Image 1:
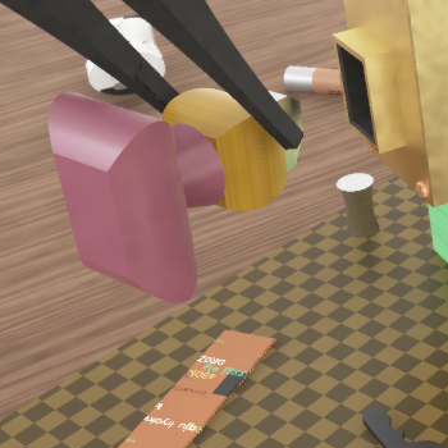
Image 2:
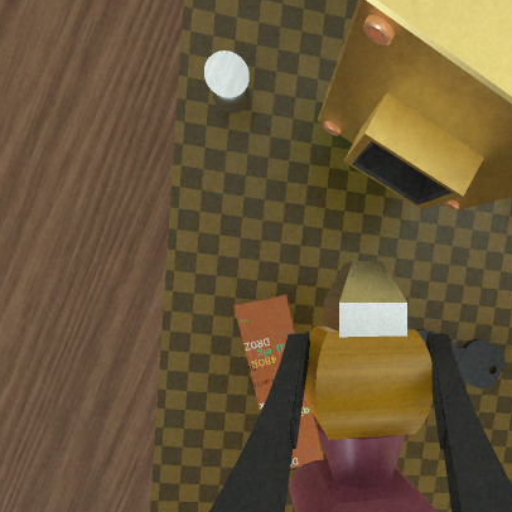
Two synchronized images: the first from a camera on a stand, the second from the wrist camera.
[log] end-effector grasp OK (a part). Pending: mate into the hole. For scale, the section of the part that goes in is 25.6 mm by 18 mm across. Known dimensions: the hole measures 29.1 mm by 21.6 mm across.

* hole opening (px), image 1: (355, 94)
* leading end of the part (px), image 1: (292, 114)
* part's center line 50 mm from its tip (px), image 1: (184, 170)
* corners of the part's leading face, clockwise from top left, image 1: (281, 96), (299, 101), (303, 133), (285, 127)
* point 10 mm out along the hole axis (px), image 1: (329, 101)
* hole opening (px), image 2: (397, 177)
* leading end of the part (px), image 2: (362, 262)
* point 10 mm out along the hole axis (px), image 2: (380, 209)
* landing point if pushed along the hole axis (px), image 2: (405, 182)
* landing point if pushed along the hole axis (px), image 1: (358, 95)
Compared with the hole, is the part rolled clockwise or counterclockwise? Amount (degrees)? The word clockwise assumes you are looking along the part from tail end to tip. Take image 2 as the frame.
clockwise, 2°
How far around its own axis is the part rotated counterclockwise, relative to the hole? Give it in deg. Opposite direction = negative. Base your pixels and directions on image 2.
-2
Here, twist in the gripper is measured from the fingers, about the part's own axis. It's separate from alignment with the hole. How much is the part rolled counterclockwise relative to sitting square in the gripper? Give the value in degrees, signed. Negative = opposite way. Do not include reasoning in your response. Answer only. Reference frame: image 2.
-14
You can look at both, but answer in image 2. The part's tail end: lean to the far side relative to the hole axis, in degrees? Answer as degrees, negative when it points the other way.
0
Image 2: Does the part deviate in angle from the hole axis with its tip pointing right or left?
left
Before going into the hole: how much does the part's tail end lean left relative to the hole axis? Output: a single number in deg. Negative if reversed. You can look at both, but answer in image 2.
-29
